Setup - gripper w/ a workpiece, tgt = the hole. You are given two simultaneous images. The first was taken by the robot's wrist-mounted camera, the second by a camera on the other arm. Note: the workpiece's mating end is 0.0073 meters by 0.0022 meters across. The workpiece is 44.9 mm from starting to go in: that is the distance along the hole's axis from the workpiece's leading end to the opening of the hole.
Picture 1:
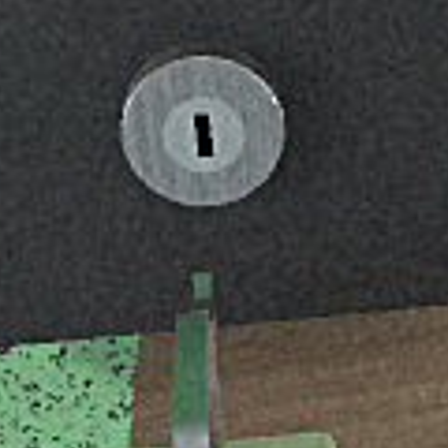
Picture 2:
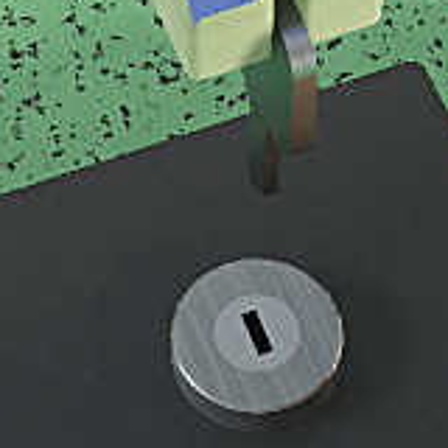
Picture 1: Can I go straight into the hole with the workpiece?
Yes. It's lined up and straight, so slide it straight in.
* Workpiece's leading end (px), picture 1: [203, 279]
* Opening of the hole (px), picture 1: [203, 135]
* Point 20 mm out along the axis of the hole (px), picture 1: [203, 191]
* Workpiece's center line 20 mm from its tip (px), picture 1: [204, 371]
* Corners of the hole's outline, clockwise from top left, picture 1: [193, 114], [208, 113], [213, 155], [198, 157]
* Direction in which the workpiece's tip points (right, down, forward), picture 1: [-0.08, -0.51, 0.86]
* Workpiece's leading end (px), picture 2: [260, 183]
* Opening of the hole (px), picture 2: [257, 332]
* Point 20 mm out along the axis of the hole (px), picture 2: [258, 270]
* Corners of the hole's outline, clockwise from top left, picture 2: [240, 314], [255, 309], [273, 350], [258, 356]
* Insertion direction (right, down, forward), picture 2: [0.03, 0.57, 0.82]
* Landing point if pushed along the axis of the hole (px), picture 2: [257, 332]
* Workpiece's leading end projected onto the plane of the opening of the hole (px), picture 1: [204, 135]
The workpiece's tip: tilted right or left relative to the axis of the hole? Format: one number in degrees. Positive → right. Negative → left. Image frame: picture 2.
0
